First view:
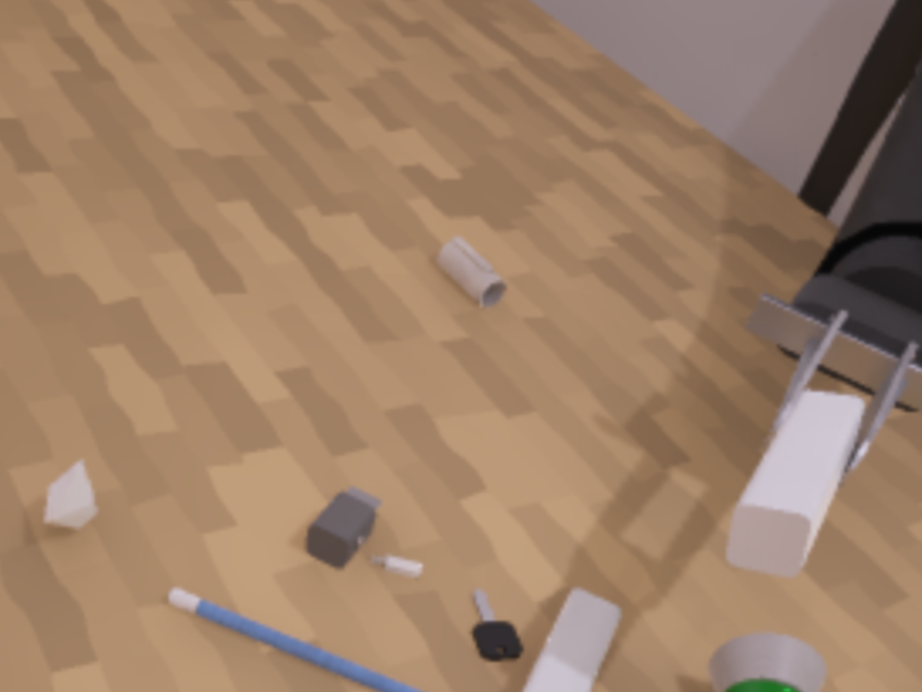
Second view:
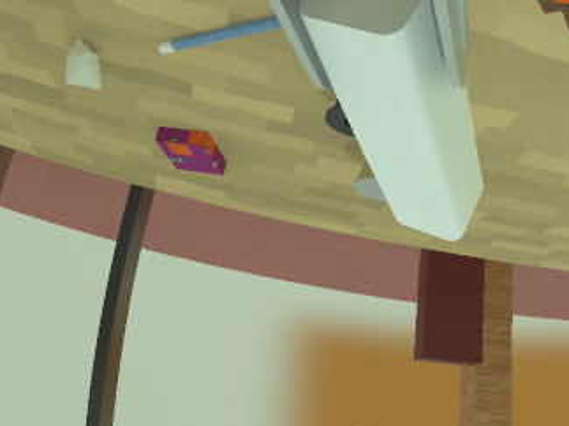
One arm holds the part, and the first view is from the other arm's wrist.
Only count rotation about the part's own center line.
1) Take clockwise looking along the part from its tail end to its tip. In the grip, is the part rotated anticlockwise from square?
No
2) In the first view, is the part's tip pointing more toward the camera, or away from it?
Toward
